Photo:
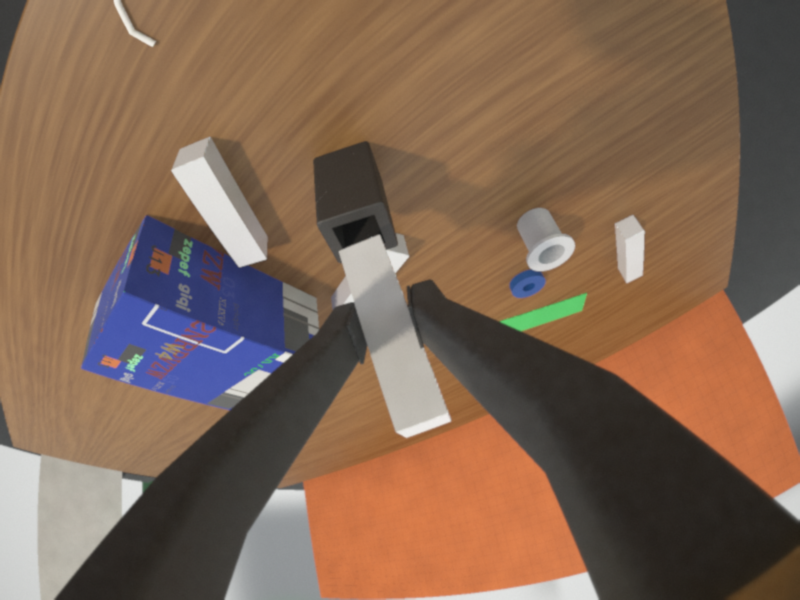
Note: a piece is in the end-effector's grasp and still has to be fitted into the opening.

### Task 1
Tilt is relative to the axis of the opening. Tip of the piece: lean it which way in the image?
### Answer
Right
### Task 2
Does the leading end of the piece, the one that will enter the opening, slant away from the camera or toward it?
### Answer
toward
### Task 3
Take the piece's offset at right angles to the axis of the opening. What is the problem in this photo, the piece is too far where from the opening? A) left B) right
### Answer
B
